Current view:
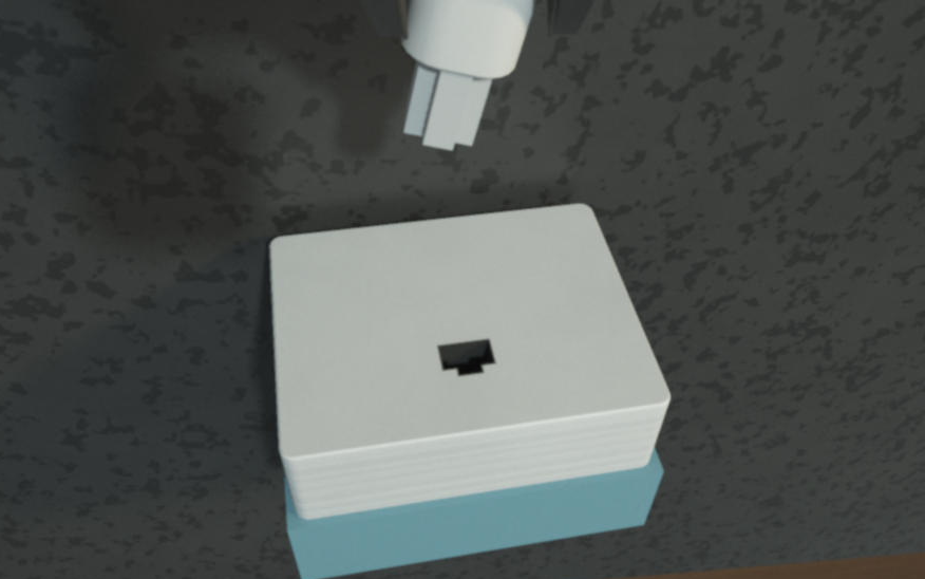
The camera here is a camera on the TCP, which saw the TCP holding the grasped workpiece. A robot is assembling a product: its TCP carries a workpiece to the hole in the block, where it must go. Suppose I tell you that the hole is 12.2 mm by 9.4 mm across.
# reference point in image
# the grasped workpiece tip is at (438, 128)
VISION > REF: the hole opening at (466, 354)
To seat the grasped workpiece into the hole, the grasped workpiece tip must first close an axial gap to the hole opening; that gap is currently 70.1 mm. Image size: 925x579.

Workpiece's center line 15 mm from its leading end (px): (458, 51)
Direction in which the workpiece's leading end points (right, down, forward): [-0.24, 0.63, 0.74]
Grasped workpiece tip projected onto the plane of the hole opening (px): (439, 378)

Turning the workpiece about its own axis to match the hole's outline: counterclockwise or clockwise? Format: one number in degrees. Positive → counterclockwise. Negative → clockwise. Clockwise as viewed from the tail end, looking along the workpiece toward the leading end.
+11

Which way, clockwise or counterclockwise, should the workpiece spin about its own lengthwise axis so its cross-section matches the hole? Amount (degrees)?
11 deg counterclockwise

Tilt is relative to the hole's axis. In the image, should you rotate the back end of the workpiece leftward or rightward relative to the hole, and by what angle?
Leftward, 12°

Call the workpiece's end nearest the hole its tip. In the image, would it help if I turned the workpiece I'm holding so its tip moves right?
Yes

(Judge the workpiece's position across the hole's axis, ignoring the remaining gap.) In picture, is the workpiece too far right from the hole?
No

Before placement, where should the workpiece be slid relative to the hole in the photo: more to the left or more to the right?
It should be slid more to the right.

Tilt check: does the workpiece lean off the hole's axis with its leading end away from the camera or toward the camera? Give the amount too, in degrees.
1 deg away

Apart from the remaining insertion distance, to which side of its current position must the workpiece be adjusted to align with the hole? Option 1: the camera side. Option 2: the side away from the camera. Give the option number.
2
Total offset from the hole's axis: 9.5 mm
